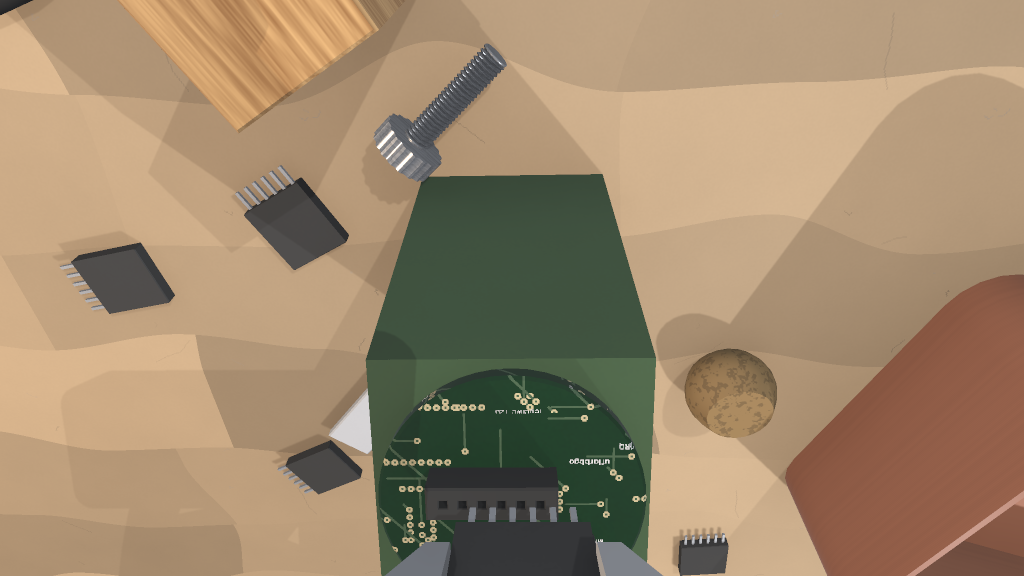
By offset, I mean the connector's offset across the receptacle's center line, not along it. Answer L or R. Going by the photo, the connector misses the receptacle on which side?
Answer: R
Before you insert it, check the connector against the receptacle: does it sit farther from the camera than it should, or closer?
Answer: Closer
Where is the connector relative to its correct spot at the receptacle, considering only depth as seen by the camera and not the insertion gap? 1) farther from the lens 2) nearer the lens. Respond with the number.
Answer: 2
